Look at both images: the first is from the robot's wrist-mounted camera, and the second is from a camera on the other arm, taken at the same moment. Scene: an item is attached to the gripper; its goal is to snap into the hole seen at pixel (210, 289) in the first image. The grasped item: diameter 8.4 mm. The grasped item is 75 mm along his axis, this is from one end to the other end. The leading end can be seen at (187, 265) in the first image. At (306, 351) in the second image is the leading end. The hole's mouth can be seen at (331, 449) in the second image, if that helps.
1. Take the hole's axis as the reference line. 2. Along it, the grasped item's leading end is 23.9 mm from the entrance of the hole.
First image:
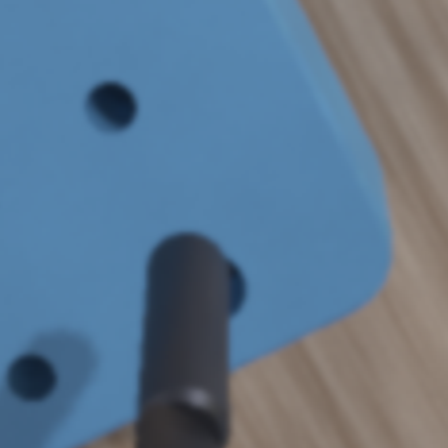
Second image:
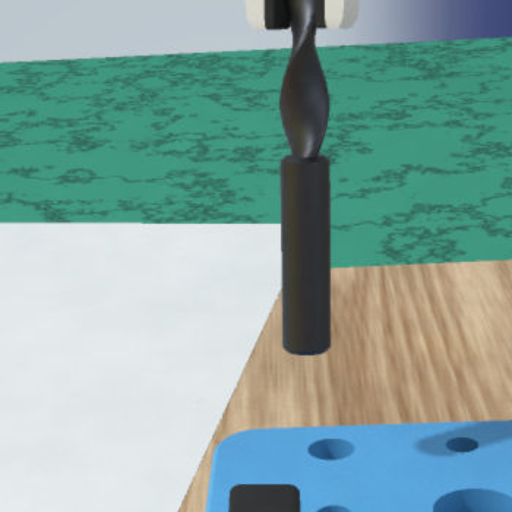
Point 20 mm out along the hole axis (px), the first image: (199, 343)
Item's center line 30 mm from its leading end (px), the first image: (183, 413)
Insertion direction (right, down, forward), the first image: [0.04, -0.26, 0.96]
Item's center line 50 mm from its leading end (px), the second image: (304, 56)
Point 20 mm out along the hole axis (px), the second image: (327, 350)
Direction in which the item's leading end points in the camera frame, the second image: [0.02, 0.97, 0.23]
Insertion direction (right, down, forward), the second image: [0.05, 0.92, 0.39]
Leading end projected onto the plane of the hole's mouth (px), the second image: (312, 472)
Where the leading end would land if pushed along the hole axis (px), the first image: (200, 208)

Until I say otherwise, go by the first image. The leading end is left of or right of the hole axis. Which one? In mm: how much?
Left, 3.0 mm

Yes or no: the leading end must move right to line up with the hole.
Yes

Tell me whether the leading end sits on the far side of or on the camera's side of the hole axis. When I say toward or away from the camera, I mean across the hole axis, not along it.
Camera's side

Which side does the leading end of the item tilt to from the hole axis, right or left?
Left

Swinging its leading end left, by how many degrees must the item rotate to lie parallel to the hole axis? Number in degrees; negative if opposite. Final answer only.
-5

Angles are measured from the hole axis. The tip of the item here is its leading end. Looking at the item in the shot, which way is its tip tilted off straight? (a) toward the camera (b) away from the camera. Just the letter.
a

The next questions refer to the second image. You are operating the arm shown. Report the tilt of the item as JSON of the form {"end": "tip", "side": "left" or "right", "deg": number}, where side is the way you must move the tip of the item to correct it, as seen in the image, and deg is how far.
{"end": "tip", "side": "right", "deg": 2}

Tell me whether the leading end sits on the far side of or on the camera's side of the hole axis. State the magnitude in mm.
Camera's side, 9.1 mm

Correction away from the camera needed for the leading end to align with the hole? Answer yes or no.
Yes
